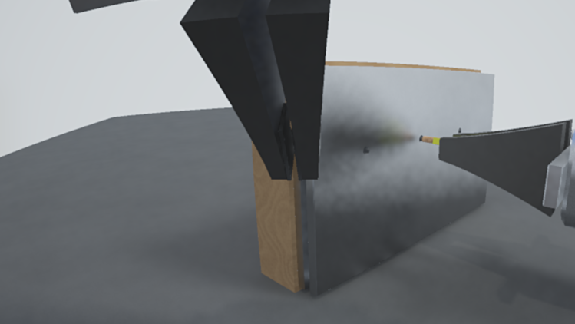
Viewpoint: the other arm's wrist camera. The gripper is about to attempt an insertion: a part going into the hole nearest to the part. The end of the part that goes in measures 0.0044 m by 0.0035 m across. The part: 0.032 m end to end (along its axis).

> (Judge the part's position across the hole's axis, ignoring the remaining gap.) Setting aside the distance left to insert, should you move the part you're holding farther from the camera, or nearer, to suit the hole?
Farther
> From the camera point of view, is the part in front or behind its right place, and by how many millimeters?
In front, 2.8 mm
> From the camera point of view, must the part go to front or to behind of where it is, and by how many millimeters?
To behind, 2.8 mm
